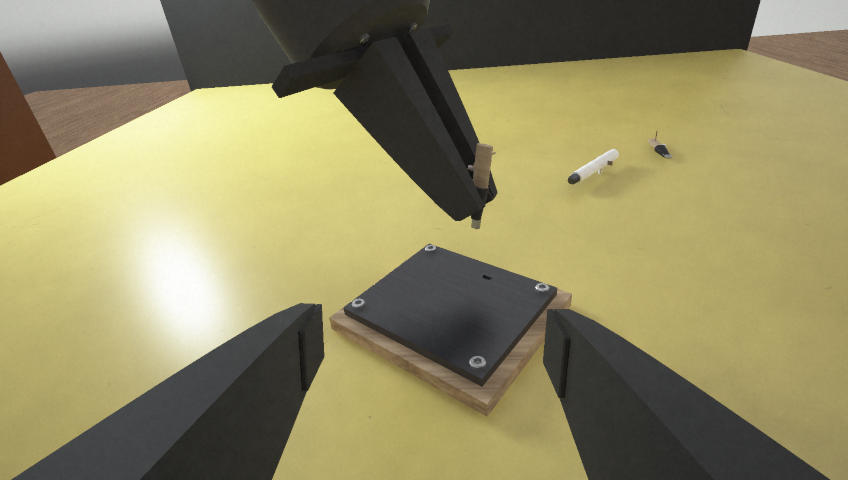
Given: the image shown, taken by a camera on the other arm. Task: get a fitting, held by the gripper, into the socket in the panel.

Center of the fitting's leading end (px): (474, 227)
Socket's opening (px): (486, 277)
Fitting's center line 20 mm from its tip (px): (479, 190)
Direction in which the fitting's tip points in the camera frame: [-0.06, 0.88, 0.47]
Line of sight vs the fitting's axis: 64 degrees
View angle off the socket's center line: 54 degrees
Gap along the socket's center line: 28.0 mm
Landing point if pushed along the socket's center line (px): (475, 273)
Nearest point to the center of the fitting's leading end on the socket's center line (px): (486, 231)

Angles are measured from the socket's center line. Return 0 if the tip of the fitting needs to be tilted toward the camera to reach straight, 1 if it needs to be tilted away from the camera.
1

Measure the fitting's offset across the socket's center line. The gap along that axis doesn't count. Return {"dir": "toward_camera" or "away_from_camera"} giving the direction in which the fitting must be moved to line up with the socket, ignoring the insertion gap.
{"dir": "toward_camera"}

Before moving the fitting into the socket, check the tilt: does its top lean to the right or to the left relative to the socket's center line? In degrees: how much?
8 degrees right

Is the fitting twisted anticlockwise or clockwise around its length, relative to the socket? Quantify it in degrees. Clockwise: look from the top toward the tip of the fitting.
Unclear from this view: somewhere between 21 degrees clockwise and 20 degrees anticlockwise. I'd look again from closer, or from another side.
